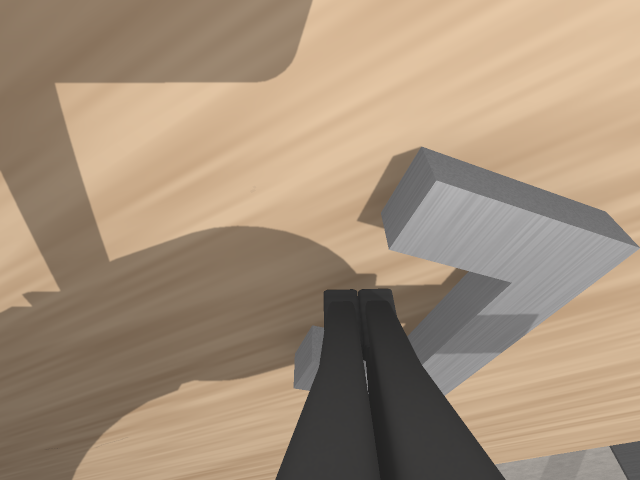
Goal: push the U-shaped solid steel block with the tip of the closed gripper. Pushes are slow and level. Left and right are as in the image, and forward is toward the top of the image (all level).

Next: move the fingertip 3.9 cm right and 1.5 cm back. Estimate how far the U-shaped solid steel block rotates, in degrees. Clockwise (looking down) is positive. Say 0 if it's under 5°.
0

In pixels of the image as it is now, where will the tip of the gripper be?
[485, 326]

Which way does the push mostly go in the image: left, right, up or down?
right

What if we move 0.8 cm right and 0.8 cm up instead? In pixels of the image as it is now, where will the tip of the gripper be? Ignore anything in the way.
[390, 322]

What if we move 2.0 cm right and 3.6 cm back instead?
[408, 363]

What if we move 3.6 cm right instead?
[488, 295]

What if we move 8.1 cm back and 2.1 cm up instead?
[347, 475]
